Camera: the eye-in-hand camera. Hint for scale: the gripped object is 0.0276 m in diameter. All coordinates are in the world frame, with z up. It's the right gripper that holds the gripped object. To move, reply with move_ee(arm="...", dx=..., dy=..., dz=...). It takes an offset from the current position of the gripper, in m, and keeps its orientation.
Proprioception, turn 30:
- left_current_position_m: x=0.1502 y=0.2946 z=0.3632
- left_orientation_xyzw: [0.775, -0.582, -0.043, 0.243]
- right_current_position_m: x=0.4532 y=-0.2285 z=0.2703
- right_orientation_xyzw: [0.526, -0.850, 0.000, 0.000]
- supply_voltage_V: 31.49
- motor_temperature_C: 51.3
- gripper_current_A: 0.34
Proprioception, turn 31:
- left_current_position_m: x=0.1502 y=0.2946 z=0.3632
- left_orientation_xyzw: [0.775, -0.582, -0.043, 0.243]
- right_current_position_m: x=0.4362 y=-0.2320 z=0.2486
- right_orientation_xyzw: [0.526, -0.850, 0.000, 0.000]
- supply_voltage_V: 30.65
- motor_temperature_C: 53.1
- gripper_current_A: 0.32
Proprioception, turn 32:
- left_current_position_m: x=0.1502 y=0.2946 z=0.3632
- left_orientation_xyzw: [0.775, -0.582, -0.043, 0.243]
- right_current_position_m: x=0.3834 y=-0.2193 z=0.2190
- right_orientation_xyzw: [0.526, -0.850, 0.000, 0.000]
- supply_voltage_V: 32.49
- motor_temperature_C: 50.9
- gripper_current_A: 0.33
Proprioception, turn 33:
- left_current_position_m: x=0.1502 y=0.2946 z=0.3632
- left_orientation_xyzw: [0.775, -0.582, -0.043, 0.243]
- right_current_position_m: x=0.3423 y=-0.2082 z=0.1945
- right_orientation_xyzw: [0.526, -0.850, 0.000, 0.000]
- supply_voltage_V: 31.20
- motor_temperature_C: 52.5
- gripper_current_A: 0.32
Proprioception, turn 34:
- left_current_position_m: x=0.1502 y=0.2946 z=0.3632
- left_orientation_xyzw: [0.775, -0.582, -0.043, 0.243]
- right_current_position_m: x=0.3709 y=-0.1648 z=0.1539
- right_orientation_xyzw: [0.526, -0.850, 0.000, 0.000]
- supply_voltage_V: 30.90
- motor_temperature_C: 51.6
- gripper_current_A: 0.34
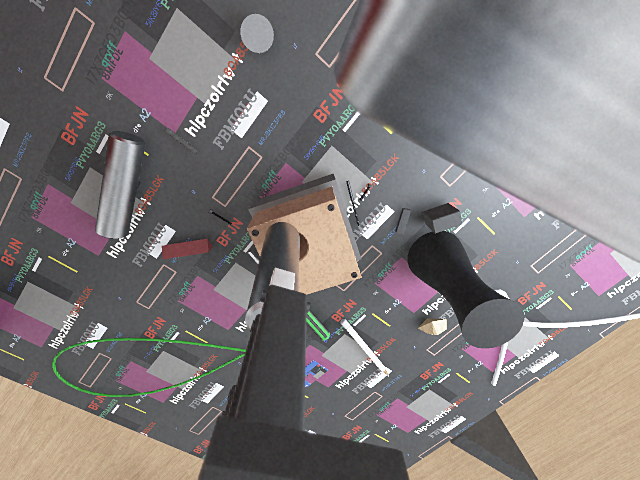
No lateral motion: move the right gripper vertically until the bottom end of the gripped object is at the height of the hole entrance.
move_ee(arm="right", dx=0.0000, dy=0.0000, dz=-0.0021)

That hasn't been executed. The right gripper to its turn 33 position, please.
move_ee(arm="right", dx=-0.0286, dy=-0.0434, dz=0.0406)

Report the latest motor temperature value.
51.6 C

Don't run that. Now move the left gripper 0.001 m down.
move_ee(arm="left", dx=0.0000, dy=0.0000, dz=-0.0010)
